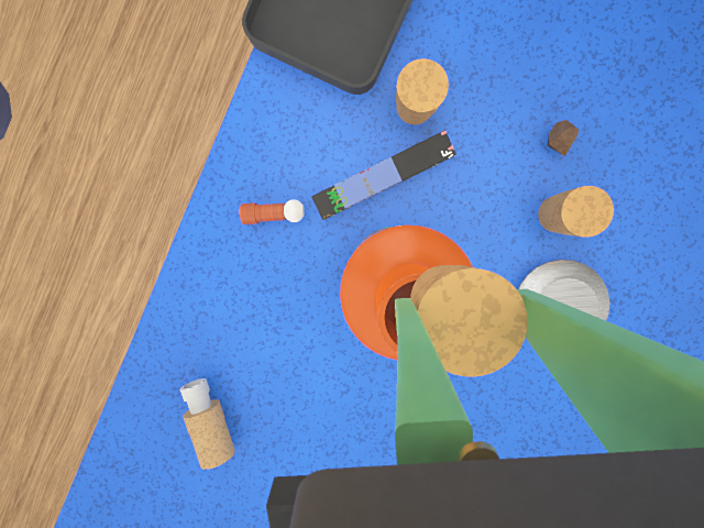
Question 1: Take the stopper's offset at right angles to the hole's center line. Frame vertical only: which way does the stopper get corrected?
Toward the bottom
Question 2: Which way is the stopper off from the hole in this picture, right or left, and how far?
Right, 8.5 mm
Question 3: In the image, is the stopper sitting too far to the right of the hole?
Yes
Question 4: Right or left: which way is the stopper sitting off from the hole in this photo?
right
